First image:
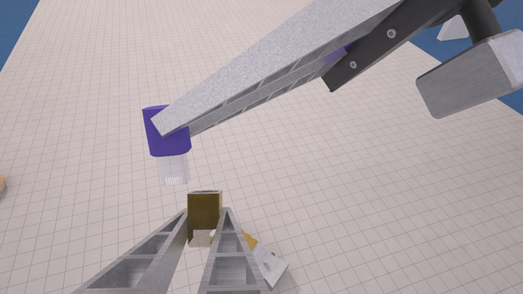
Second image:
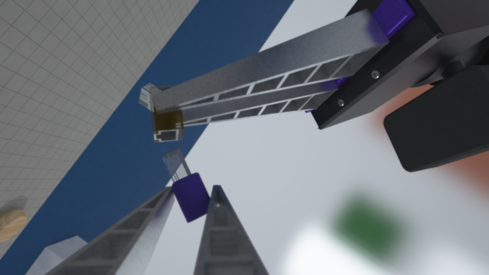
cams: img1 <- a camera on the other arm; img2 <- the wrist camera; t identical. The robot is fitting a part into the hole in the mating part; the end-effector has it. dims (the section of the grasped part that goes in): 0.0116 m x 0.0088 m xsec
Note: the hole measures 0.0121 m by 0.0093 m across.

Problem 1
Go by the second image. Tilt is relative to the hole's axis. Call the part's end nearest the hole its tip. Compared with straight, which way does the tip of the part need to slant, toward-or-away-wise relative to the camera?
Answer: Away from the camera

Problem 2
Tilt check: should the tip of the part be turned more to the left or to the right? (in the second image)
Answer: right

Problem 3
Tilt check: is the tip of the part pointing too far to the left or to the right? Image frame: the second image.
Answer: left

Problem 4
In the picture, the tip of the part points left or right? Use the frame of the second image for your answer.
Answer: left

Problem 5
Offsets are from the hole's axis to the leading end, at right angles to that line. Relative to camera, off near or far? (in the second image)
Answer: Far

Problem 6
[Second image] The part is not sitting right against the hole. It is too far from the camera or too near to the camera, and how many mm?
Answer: Too far from the camera, by 13.1 mm.

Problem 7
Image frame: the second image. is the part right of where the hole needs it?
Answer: yes
